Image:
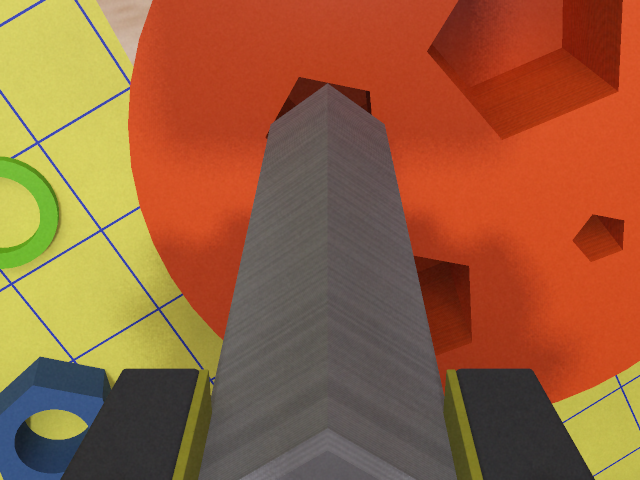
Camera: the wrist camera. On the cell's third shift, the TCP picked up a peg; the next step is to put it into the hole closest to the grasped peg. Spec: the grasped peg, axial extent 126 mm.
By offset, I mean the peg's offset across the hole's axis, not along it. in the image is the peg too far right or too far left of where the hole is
too far right

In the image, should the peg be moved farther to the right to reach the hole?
No

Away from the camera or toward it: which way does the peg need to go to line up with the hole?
toward

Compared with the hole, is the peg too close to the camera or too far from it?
Too far

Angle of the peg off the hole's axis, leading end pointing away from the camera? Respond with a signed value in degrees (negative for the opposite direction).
0

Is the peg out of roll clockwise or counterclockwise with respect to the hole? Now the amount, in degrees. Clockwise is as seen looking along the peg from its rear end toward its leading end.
Clockwise, 24°

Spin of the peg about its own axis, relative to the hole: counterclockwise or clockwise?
Clockwise

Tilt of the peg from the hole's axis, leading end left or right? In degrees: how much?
0°
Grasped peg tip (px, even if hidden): (327, 140)
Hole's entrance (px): (324, 130)
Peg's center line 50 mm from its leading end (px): (327, 226)
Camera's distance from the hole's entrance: 19.2 cm
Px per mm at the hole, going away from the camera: 4.0
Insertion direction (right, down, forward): [0.00, -0.43, 0.90]
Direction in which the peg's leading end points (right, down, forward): [0.00, -0.43, 0.90]
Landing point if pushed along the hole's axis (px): (327, 139)
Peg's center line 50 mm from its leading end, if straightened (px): (327, 226)
